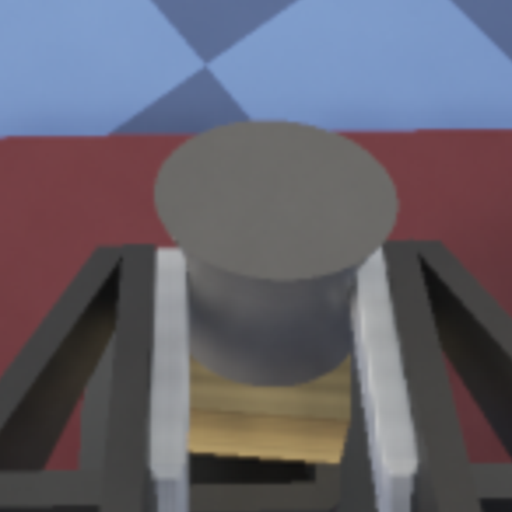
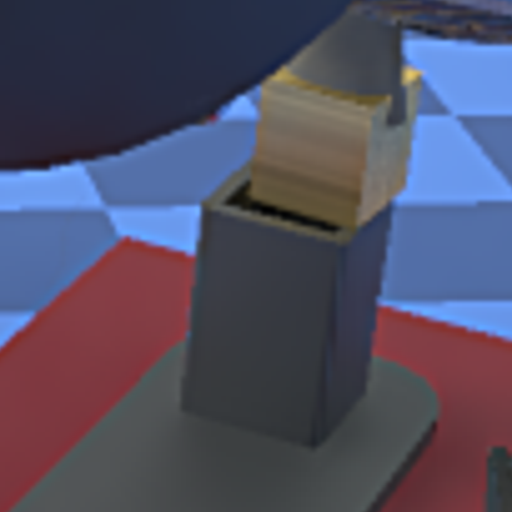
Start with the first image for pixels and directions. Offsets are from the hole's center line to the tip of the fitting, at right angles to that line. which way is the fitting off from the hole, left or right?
right
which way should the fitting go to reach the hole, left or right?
left
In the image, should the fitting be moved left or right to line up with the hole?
Left
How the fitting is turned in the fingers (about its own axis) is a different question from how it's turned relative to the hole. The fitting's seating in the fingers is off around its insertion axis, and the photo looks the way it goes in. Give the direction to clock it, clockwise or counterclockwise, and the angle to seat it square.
counterclockwise, 5°
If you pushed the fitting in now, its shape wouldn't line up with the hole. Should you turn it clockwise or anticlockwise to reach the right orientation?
Turn it anticlockwise.
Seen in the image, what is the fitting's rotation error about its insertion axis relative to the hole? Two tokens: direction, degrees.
clockwise 5
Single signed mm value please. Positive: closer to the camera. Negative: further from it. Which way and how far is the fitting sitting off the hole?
-1.6
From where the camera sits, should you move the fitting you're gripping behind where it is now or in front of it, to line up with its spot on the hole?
In front
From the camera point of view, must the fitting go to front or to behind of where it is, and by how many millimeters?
To front, 1.6 mm
